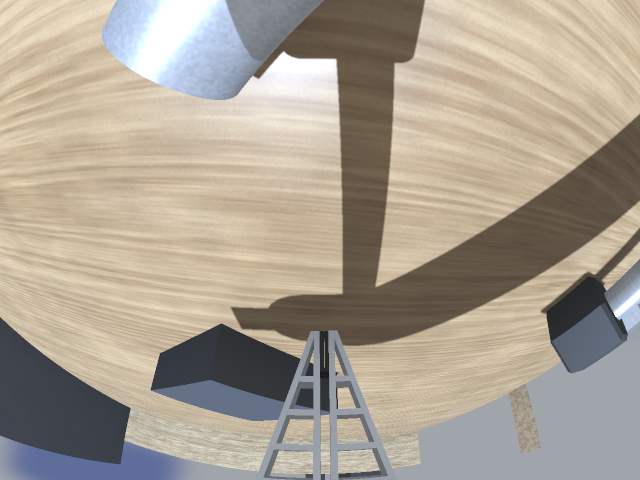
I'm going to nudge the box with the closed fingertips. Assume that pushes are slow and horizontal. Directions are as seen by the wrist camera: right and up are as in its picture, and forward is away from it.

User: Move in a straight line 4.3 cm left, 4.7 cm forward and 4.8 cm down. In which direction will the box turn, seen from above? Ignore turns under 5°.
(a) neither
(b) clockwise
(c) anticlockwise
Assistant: a
